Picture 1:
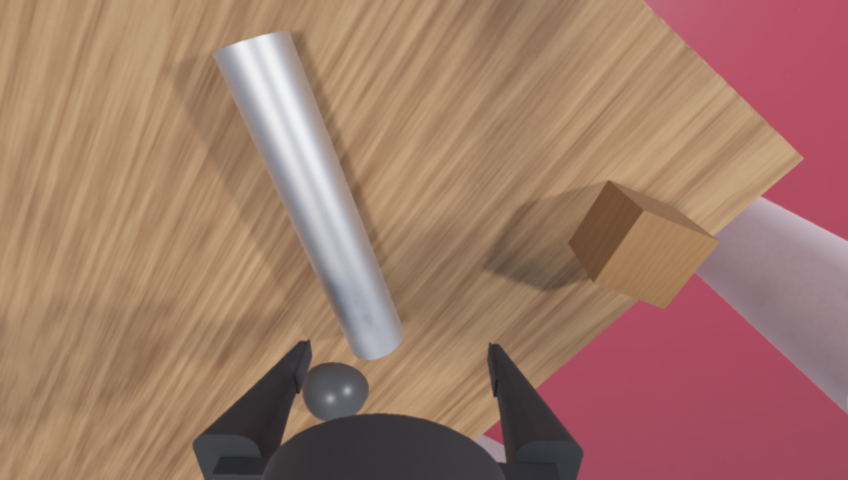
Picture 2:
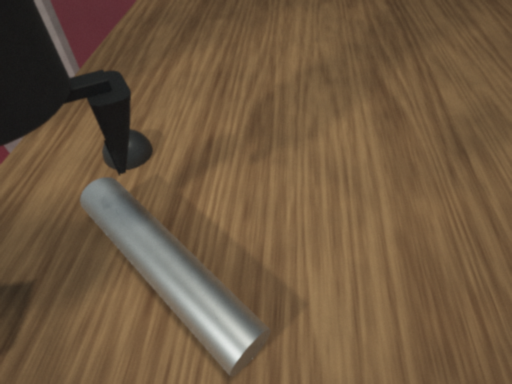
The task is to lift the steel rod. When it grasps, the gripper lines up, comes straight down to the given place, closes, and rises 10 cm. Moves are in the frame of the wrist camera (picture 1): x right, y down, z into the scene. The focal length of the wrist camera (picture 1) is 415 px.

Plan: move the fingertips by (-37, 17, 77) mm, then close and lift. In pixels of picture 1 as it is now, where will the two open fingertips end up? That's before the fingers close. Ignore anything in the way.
(283, 343) and (403, 345)

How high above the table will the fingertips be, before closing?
13 mm

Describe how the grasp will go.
It slips out as the fingers close.

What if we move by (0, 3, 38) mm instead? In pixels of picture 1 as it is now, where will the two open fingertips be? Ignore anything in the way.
(332, 334) and (475, 337)

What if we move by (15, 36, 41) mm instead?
(364, 398) and (505, 400)
